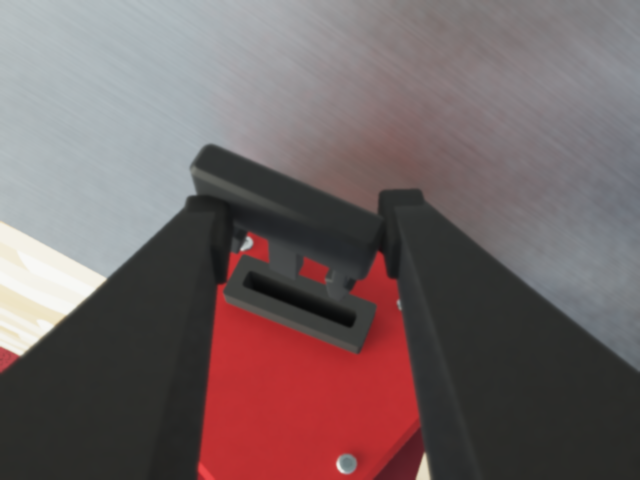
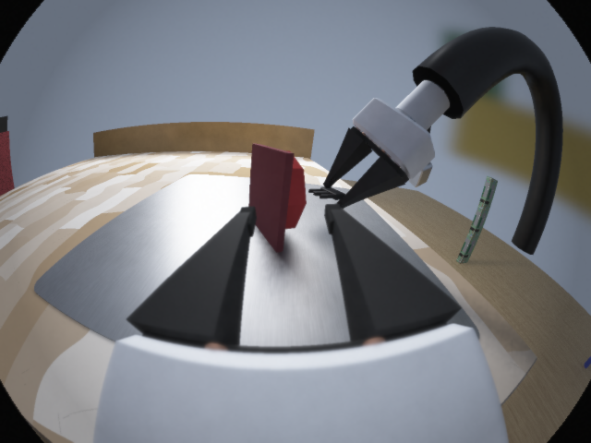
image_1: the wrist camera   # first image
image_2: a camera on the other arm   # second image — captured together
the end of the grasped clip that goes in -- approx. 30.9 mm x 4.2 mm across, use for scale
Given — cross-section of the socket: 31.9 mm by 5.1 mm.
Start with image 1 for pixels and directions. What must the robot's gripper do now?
Swing the grasped clip's back end 2° to the left and 3° away from the viewer, pivoting on its leading end. Turn it 3° anticlockwise, as seen from its back end. Move the grasped clip 2.4 mm to the right and 5.0 mm away from the viewer. Then slide it straight in.
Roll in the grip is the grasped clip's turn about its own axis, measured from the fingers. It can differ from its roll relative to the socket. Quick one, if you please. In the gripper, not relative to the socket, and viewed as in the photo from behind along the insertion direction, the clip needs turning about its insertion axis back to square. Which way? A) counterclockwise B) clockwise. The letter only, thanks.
A
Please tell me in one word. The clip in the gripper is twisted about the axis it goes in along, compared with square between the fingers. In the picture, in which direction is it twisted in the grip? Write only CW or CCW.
CW
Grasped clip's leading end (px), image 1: [286, 267]
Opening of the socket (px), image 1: [299, 298]
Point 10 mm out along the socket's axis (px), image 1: [298, 283]
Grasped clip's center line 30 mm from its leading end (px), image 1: [286, 200]
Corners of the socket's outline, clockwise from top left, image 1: [249, 269], [358, 311], [351, 329], [241, 285]
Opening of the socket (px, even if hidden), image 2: [289, 199]
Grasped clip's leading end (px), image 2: [314, 193]
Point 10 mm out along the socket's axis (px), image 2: [298, 199]
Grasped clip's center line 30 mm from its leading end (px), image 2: [335, 193]
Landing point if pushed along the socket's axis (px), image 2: [290, 194]
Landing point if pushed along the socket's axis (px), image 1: [291, 317]
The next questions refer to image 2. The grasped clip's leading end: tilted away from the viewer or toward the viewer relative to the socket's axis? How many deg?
Away, 4°
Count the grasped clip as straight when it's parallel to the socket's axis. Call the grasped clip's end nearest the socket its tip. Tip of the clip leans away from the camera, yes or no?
Yes
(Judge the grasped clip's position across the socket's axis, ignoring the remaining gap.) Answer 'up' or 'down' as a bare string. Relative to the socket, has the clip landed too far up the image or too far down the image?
up
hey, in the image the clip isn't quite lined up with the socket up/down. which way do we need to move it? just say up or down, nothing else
down
